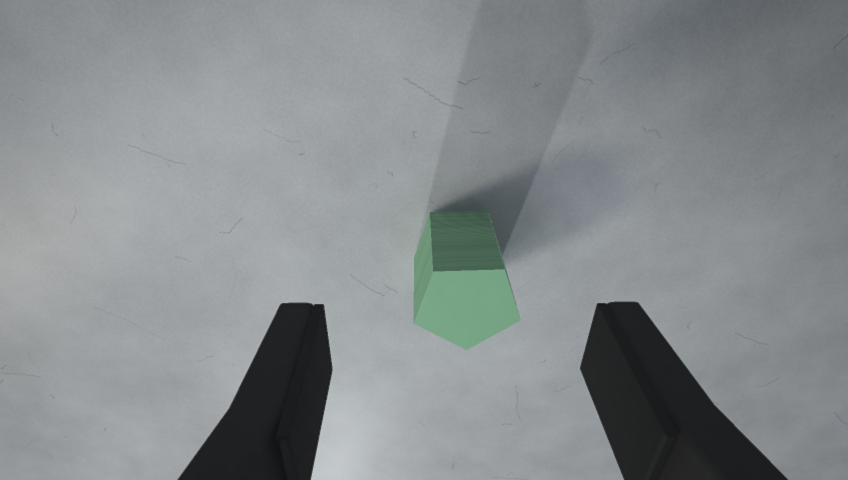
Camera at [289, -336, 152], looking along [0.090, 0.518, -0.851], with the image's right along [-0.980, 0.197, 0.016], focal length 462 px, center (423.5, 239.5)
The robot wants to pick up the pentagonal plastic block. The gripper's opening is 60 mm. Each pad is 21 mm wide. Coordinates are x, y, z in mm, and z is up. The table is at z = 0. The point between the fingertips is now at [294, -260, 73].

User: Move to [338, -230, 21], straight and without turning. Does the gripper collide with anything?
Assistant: Yes

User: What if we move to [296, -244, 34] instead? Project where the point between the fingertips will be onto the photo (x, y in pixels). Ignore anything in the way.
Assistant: [450, 289]

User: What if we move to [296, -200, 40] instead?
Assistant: [473, 394]

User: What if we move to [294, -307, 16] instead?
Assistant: [416, 77]

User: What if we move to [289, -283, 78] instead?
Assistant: [466, 265]
